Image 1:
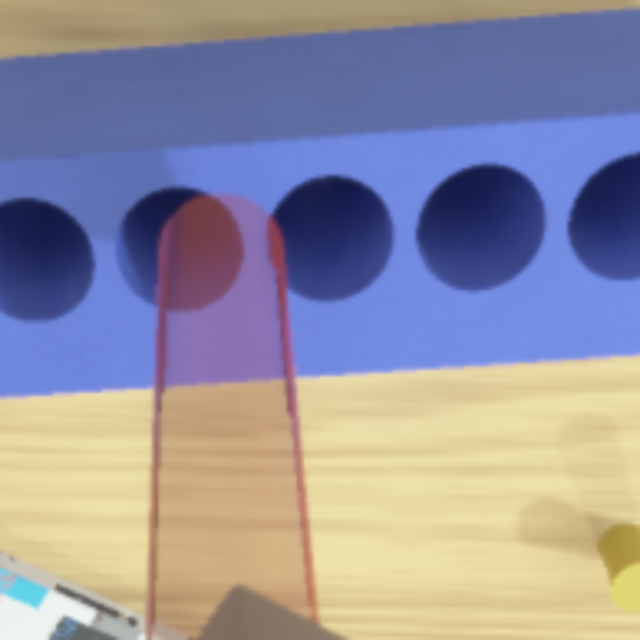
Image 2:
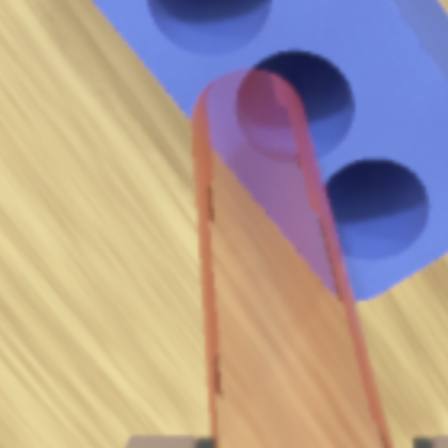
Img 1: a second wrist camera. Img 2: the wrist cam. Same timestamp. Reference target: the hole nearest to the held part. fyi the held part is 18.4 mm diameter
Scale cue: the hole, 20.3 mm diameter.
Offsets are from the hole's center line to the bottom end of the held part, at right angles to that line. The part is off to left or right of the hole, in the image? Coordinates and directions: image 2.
Left
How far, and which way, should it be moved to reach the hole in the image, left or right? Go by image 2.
7.7 mm right
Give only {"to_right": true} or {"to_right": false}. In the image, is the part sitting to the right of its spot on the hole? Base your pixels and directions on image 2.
{"to_right": false}
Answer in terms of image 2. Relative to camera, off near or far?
Near
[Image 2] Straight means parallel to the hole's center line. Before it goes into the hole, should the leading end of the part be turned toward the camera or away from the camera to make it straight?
toward
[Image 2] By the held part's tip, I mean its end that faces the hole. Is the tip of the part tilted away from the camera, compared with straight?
Yes
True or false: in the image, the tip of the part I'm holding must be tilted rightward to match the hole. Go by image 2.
True
